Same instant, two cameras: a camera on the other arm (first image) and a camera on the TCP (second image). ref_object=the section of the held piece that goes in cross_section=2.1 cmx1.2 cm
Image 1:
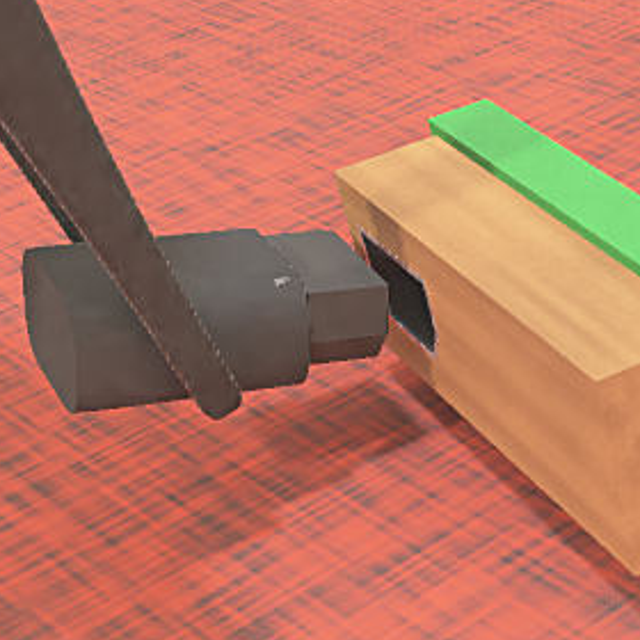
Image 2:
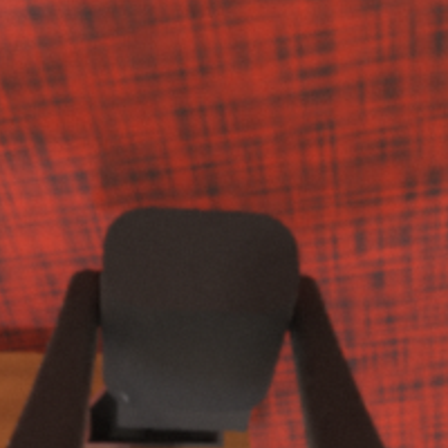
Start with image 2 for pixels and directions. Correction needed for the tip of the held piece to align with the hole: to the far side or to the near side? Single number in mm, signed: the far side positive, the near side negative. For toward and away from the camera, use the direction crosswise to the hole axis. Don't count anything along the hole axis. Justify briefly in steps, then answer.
Image 2: tip at (182, 396), hole at (153, 413)
Image 1: tip at (360, 296), hole at (401, 296)
Let g be the gap along the axis, d the offset away from image 2's camera, and s the offset to the right in image 2
s ≈ 4.7 mm
In image 2 it looks 2.9 mm out along the axis: 0.64 g + 0.77 d - 0.02 s = 2.9
In image 1 it looks 5.2 mm out along the axis: 0.96 g + 0.13 d + 0.23 s = 5.2
Solving: g = 4.2 mm, d = 0.4 mm
Answer: -0.4
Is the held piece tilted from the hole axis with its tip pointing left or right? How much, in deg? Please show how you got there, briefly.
Tip at (182, 396)
30 mm back along its center line: (195, 303)
If it were straight, that would be at (191, 260)
The difference has a component of 5.6 px right
At about 6.95 px/mm, that's 5.6 / 6.95 = 0.8 mm
Its tail end leans asin(0.8 / 30) = 2° that way, so its tip points left
Answer: left, 2°
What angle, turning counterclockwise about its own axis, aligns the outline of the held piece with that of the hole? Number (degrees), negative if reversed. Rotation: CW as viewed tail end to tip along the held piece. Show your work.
Across its tip, its midline runs from (119, 393) to (245, 399)
Matched to the hole, that would run from (119, 395) to (245, 397)
So it's rolled about 2° clockwise
Answer: 2
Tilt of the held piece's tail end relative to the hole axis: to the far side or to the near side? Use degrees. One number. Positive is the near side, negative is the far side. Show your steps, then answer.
Tip at (182, 396)
30 mm back along its center line: (195, 303)
If it were straight, that would be at (191, 260)
The difference has a component of 37.1 px to the near side
At about 4.68 px/mm, that's 37.1 / 4.68 = 7.9 mm
Its tail end leans asin(7.9 / 30) = 15° that way, so its tip points to the far side
Answer: 15
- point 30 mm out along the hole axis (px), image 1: (194, 376)
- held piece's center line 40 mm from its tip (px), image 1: (60, 328)
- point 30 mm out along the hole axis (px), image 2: (158, 281)
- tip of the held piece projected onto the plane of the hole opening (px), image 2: (181, 413)
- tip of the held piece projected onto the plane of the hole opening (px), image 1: (388, 285)
